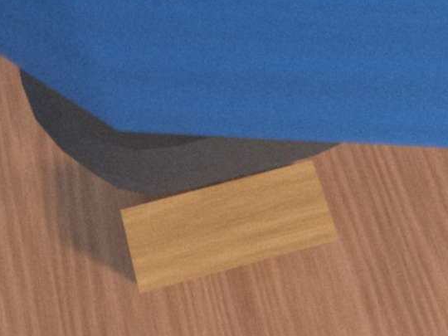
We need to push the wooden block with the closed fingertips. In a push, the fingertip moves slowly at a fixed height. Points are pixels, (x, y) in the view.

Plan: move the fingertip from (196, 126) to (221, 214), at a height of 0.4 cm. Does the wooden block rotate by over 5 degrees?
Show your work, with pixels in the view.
In the view, it goes mostly down.
The center of mass is at (225, 225).
The push's line passes through the center of mass.
Pushing down, through the center of mass, slides it with almost no turn.
Answer: No.
